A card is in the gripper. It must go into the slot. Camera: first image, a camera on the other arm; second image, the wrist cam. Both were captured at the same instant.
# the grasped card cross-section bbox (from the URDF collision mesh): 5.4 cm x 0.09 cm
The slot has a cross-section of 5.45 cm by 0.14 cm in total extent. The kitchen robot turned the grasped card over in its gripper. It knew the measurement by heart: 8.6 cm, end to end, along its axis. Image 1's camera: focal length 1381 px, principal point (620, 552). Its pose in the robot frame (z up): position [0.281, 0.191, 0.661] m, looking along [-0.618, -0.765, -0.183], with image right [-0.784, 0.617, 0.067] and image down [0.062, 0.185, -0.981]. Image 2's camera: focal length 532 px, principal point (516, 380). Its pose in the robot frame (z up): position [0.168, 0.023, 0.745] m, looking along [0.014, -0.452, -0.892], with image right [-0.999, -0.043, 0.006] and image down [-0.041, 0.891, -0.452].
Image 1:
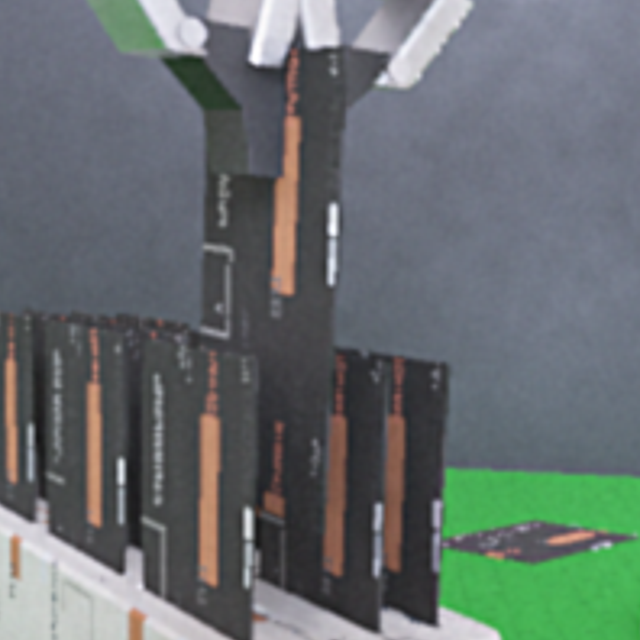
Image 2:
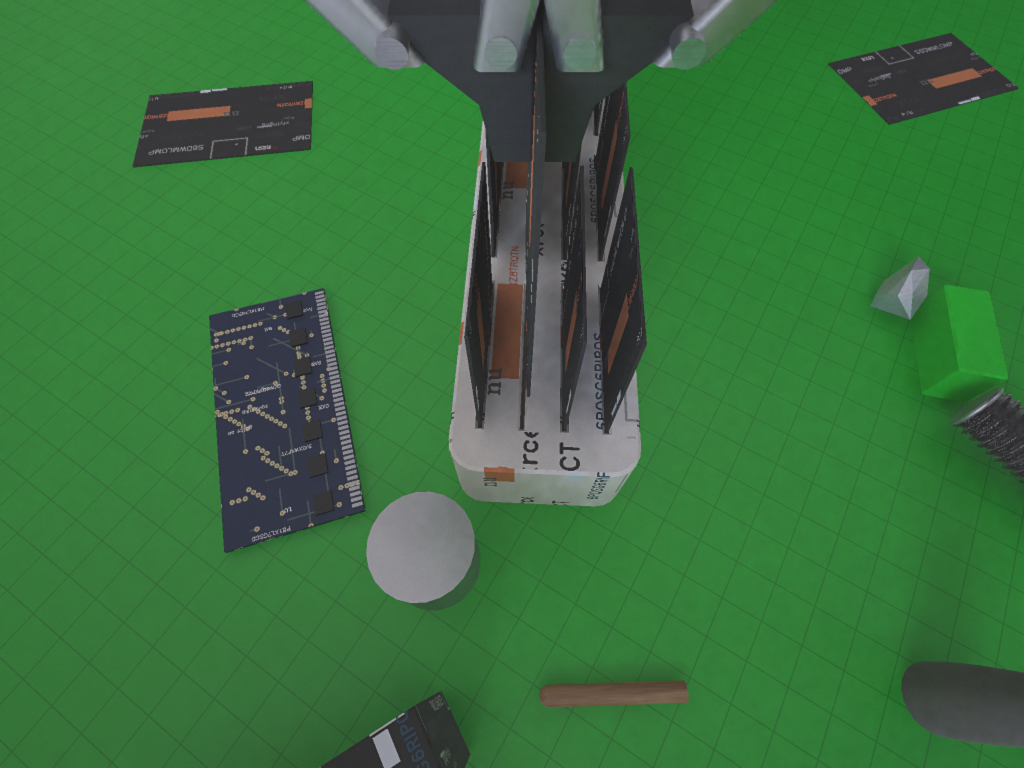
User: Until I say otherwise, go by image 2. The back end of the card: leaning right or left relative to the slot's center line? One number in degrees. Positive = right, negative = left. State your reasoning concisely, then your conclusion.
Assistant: Lower end at (527, 311)
50 mm back along its center line: (532, 184)
If it were straight, that would be at (533, 175)
The difference has a component of 0.9 px left
At about 4.82 px/mm, that's 0.9 / 4.82 = 0.2 mm
Its back end leans asin(0.2 / 50) = 0° that way
=> 0
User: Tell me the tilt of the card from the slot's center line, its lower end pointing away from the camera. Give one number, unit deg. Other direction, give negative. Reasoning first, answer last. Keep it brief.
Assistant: Lower end at (527, 311)
50 mm back along its center line: (532, 184)
If it were straight, that would be at (533, 175)
The difference has a component of 8.3 px toward the camera
At about 3.48 px/mm, that's 8.3 / 3.48 = 2.4 mm
Its back end leans asin(2.4 / 50) = 3° that way, so its lower end points away from the camera
=> +3
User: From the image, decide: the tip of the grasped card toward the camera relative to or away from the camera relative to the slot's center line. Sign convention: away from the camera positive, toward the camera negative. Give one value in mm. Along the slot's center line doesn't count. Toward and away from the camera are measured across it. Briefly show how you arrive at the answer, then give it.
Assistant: Image 2: lower end at (527, 311), slot at (525, 350)
Image 1: lower end at (256, 505), slot at (256, 608)
Let g be the gap along the axis, d the offset away from image 2's camera, and s the offset to the right in image 2
s ≈ 0.2 mm
In image 2 it looks 11.4 mm out along the axis: 0.5 g + 0.87 d = 11.4
In image 1 it looks 20.5 mm out along the axis: 0.97 g + 0.21 d + 0.09 s = 20.5
Solving: g = 20.9 mm, d = 1.1 mm
=> +1.1
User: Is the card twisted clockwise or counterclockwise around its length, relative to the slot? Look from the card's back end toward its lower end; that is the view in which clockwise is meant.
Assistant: counterclockwise
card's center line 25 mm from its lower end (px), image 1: (261, 379)
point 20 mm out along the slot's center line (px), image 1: (258, 510)
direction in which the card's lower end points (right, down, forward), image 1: [-0.09, 0.97, 0.22]
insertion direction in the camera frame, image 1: [-0.07, 0.98, 0.18]
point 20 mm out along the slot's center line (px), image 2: (526, 316)
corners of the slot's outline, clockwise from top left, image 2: (525, 285), (529, 285), (524, 425), (519, 425)
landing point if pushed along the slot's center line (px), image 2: (526, 347)
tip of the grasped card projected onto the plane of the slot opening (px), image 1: (254, 607)
